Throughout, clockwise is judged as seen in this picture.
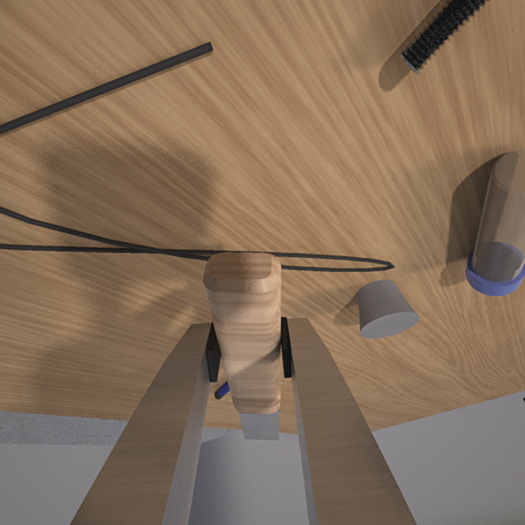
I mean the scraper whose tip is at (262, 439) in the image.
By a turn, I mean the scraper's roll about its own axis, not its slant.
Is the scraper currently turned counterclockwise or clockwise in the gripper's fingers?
clockwise

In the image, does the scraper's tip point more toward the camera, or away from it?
away
